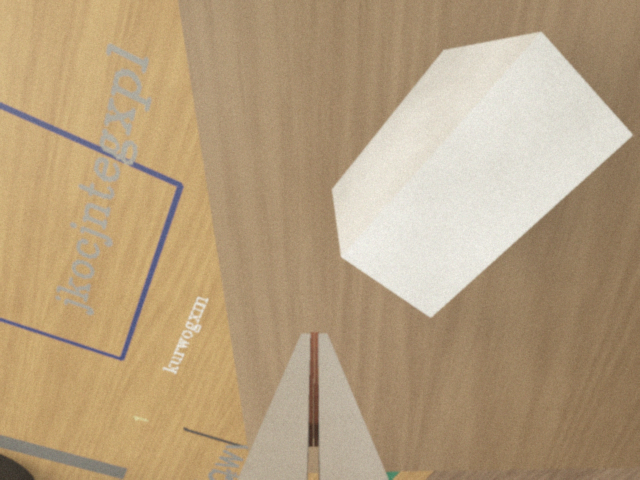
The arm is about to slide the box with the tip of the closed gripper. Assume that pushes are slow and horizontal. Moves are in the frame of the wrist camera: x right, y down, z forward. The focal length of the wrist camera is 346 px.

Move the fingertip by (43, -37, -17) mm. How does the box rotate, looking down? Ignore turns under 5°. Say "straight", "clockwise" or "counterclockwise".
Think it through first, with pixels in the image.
The push goes from (314, 342) to (434, 251).
In the image, it goes mostly right.
The center of mass is at (437, 170). Projected to the push's height, it's at (466, 192).
The push's line passes below the center of mass.
Pushing right, below the center of mass, turns it counterclockwise.
Answer: counterclockwise

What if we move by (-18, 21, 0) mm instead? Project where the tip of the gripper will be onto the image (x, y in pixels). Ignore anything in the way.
(269, 394)

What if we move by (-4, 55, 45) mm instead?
(308, 418)

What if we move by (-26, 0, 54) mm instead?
(269, 313)

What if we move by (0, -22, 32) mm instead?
(315, 278)

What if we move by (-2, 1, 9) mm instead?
(311, 338)

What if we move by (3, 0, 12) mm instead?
(321, 334)

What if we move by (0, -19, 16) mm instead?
(314, 290)

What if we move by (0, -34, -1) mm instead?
(314, 257)
